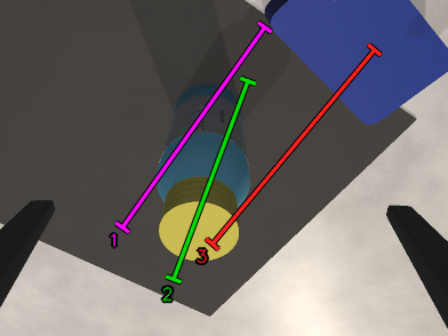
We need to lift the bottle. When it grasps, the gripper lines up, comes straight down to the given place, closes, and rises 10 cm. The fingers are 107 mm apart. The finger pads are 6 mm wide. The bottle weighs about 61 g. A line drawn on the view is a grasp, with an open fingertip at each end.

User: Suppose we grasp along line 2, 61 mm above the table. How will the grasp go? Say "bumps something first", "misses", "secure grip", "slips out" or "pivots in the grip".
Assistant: secure grip
